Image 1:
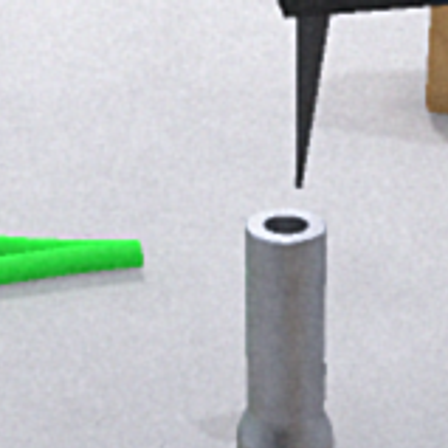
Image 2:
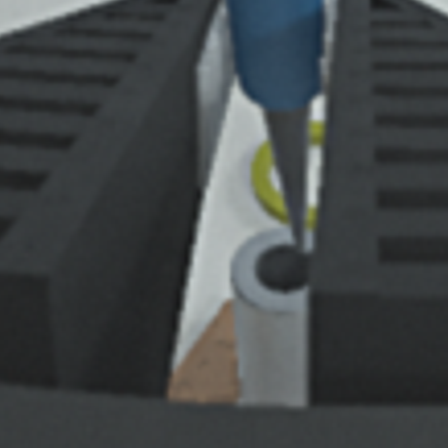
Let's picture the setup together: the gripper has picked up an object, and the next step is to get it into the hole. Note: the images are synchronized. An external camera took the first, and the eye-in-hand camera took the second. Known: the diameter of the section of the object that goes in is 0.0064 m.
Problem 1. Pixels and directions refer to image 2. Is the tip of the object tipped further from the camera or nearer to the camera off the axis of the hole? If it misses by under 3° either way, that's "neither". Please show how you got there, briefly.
Tip at [300, 249]
30 mm back along its center line: [286, 108]
If it were straight, that would be at [296, 91]
The difference has a component of 16.1 px nearer to the camera
At about 6.53 px/mm, that's 16.1 / 6.53 = 2.5 mm
Its upper end leans asin(2.5 / 30) = 5° that way, so its tip points further from the camera
=> Further
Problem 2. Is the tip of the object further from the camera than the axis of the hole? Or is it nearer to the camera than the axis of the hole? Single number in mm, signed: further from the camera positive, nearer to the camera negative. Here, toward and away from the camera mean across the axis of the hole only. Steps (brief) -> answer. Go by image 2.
Image 2: tip at [300, 249], hole at [285, 268]
Image 1: tip at [298, 187], hole at [286, 224]
Let g be the gap along the axis, d the offset away from image 2's camera, and s the offset to the right in image 2
s ≈ 2.1 mm
In image 2 it looks 2.3 mm out along the axis: 0.58 g + 0.81 d - 0.01 s = 2.3
In image 1 it looks 6.4 mm out along the axis: 0.91 g + 0.11 d + 0.4 s = 6.4
Solving: g = 6.3 mm, d = -1.7 mm
=> -1.7
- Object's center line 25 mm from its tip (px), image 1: [310, 50]
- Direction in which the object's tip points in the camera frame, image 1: [-0.09, 0.76, 0.65]
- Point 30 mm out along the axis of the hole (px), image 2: [279, 118]
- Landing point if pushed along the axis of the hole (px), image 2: [301, 278]
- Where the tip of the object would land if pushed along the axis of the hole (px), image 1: [298, 221]
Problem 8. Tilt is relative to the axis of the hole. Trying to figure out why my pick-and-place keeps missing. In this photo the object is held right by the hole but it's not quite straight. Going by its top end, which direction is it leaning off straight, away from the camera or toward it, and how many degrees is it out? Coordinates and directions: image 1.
Toward the camera, 3°
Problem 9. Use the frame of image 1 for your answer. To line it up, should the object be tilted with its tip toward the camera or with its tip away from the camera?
Tilt it 3° with its tip toward the camera.
